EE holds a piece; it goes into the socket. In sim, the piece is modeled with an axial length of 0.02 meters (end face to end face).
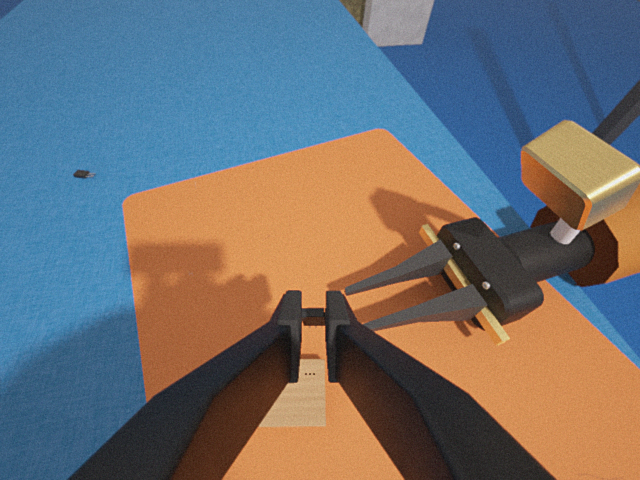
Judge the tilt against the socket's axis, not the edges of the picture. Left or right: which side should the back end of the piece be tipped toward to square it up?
Right
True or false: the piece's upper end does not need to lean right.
false
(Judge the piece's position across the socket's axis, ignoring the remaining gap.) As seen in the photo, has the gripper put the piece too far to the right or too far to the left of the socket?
It has put it too far to the right.
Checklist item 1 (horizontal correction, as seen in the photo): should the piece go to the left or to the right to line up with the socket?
Left
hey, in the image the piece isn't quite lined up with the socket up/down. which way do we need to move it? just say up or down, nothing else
down
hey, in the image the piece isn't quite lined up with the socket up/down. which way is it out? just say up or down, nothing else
up
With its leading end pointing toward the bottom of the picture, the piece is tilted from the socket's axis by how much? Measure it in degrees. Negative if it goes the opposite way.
-5
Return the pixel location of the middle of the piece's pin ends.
[315, 326]
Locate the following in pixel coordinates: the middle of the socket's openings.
[309, 373]
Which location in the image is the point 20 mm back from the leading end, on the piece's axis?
[312, 312]
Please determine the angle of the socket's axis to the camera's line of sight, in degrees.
11 deg
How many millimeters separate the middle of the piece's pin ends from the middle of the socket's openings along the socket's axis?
Can't tell exactly from nearly end-on: about 69 to 91 mm. A side view would help.
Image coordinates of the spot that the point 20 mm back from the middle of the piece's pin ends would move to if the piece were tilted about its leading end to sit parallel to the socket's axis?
[317, 307]
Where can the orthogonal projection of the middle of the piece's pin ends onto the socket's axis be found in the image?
[311, 332]
